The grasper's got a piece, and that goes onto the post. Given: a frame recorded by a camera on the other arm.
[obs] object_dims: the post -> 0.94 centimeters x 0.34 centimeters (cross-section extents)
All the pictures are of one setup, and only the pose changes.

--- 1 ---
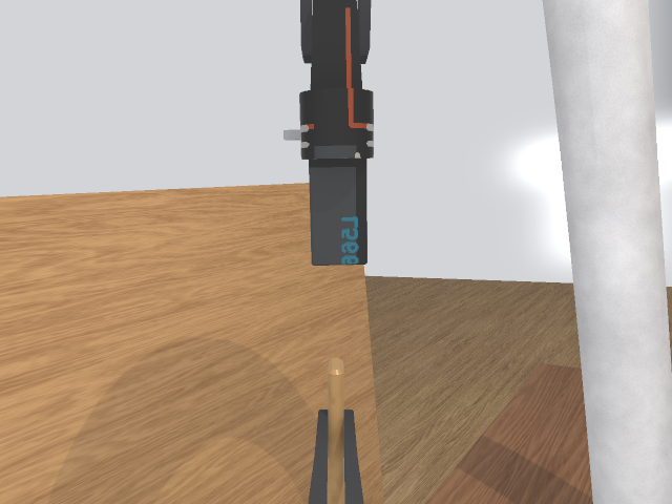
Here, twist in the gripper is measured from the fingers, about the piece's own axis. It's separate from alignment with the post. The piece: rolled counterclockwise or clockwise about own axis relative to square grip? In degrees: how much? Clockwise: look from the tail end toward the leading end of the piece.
0 degrees
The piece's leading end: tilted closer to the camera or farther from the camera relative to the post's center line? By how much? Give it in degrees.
Farther, 5 degrees
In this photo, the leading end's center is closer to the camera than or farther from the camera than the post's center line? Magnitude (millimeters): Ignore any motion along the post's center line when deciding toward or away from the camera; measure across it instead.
Farther, 6 mm
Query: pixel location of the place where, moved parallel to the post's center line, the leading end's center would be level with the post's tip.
(338, 354)
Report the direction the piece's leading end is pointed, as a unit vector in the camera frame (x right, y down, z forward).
[0.02, 0.98, 0.19]

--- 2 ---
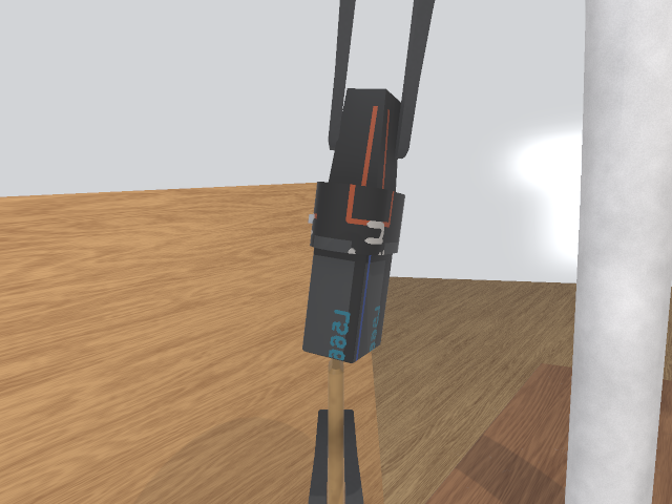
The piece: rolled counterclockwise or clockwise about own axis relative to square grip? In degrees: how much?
Clockwise, 24 degrees
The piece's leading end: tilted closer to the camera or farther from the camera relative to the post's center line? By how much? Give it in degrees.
Closer, 1 degree
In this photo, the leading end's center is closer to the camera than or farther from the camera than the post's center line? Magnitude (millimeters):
0 mm
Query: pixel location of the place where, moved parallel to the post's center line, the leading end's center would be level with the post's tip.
(343, 363)
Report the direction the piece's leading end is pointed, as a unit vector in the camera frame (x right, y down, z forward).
[-0.12, 0.99, 0.09]

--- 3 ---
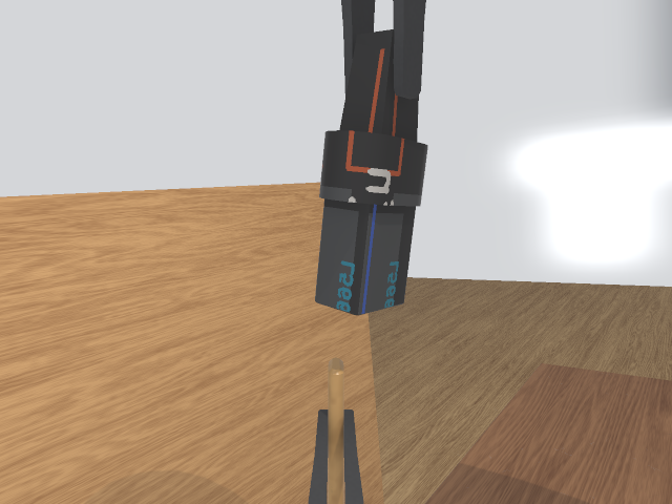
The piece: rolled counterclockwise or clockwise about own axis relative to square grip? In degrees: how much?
Counterclockwise, 4 degrees
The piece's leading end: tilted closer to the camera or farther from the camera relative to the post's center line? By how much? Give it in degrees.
Farther, 3 degrees
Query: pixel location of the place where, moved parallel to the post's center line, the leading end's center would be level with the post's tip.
(360, 363)
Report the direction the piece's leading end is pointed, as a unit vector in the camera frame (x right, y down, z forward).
[-0.10, 0.98, 0.15]

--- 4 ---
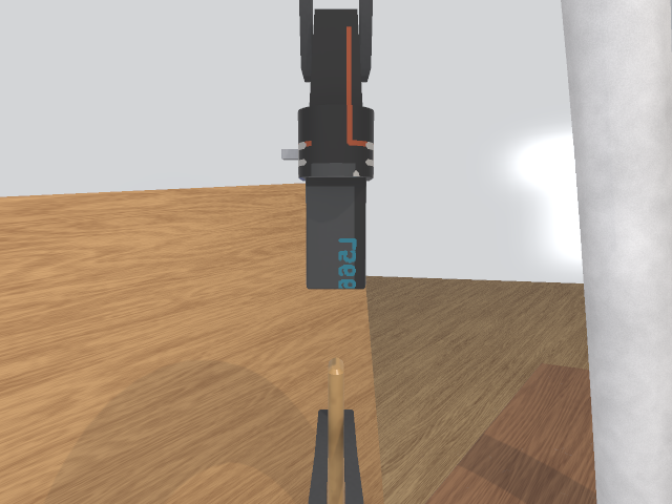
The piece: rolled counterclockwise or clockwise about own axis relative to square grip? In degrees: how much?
0 degrees
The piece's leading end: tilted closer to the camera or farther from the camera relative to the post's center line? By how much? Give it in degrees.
0 degrees
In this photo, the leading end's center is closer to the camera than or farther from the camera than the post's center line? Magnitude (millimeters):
0 mm
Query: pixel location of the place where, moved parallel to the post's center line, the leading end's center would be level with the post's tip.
(336, 363)
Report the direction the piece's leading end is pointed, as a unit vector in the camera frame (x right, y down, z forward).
[0.00, 0.99, 0.10]

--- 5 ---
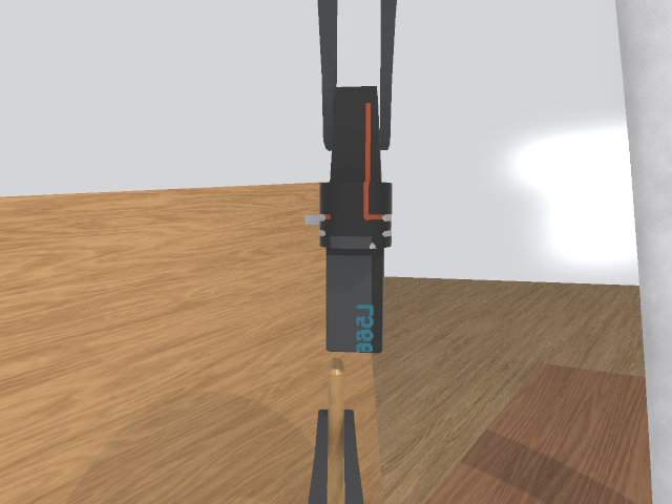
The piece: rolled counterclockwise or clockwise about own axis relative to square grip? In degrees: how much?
0 degrees
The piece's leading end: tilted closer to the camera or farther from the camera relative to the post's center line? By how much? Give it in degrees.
0 degrees
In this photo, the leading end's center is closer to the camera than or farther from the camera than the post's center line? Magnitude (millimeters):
Farther, 3 mm
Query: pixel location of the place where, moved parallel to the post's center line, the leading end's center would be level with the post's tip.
(356, 358)
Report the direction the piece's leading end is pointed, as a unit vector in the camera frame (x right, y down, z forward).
[0.00, 0.99, 0.10]

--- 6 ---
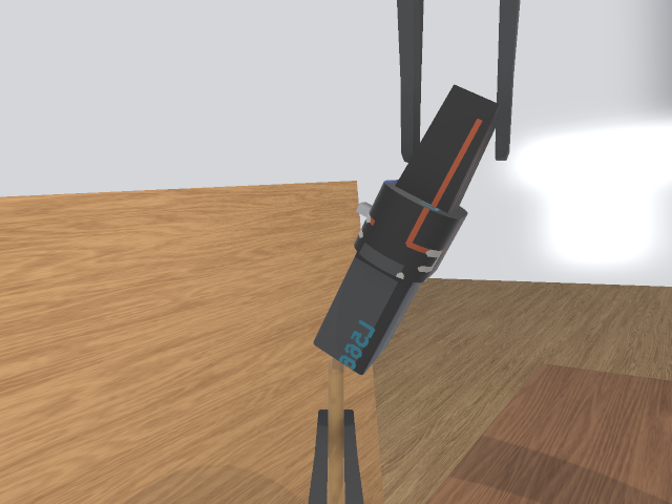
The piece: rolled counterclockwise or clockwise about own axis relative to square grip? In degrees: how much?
Clockwise, 1 degree
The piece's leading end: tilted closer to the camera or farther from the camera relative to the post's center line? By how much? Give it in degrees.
Farther, 14 degrees
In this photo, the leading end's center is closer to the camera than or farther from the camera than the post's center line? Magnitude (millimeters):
Closer, 3 mm
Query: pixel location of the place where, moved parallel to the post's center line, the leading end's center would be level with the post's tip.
(351, 368)
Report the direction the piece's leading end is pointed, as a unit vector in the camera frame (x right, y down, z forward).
[-0.40, 0.86, 0.31]

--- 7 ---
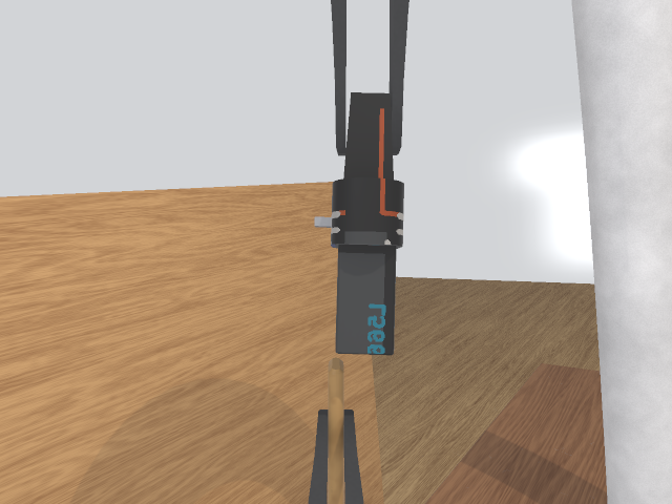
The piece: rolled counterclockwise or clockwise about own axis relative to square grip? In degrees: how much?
0 degrees
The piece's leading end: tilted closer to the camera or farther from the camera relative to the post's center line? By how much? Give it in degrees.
Closer, 8 degrees
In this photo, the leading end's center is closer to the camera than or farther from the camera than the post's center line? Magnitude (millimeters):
0 mm
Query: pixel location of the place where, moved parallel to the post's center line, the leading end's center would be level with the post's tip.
(362, 364)
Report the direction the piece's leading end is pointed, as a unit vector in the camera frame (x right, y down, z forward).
[-0.03, 1.00, -0.04]

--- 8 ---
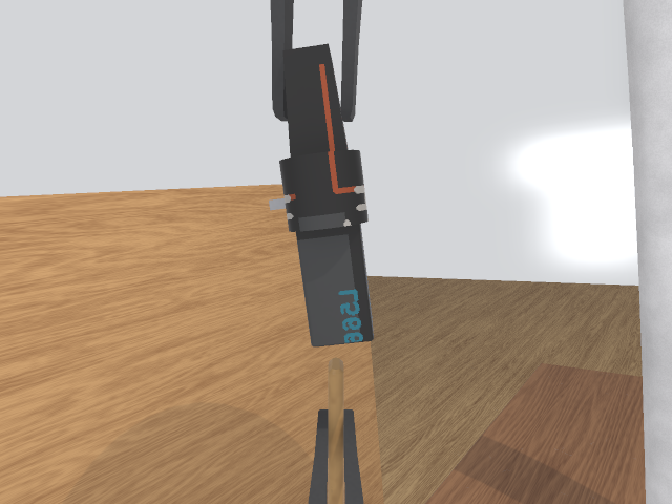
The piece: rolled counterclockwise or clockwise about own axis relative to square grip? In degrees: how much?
Counterclockwise, 4 degrees
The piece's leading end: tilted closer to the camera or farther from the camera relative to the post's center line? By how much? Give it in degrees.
Farther, 1 degree
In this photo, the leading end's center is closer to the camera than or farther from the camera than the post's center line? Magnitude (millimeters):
Closer, 7 mm
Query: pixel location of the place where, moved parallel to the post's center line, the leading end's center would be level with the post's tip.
(344, 374)
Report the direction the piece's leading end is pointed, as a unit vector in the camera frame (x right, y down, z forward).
[0.13, 0.99, 0.12]
